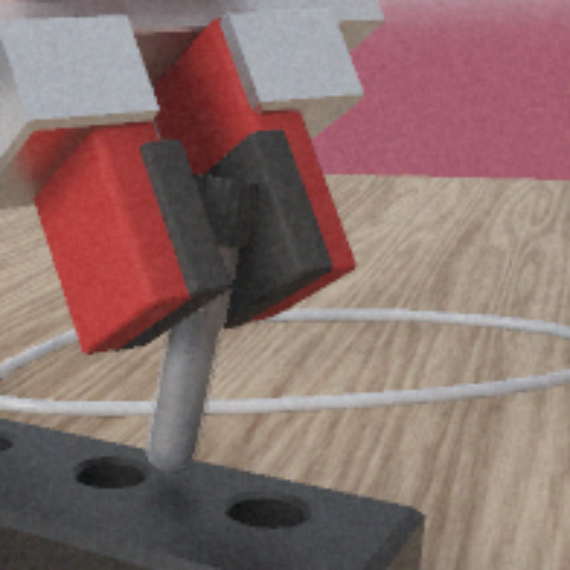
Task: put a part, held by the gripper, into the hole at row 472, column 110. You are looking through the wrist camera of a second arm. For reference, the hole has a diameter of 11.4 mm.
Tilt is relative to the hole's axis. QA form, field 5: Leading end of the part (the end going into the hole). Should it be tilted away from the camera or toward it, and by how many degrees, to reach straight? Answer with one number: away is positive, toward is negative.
6°
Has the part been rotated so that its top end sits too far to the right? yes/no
yes
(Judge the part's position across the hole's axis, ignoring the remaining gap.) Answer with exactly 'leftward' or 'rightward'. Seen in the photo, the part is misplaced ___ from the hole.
rightward
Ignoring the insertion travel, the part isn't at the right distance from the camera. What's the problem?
It's too close to the camera.
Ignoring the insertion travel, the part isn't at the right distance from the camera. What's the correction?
Move it farther from the camera.
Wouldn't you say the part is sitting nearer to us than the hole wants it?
Yes
